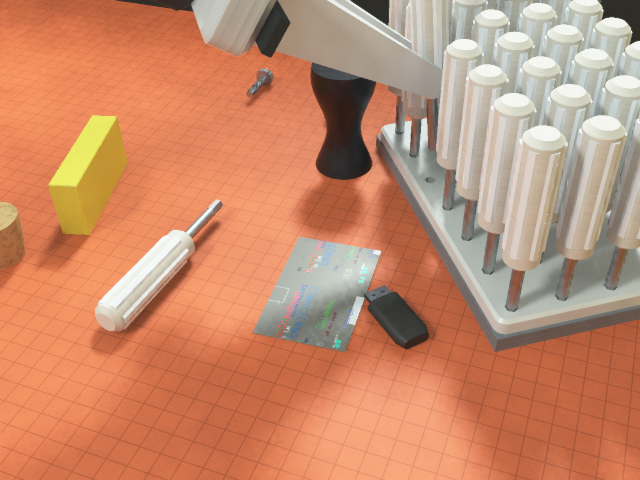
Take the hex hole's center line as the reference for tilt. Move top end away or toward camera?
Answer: away
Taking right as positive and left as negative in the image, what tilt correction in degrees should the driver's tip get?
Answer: -5°
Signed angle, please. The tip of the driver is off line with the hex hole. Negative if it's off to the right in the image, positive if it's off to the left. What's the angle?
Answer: -5°
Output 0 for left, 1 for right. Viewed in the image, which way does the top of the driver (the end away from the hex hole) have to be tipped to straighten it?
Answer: 1
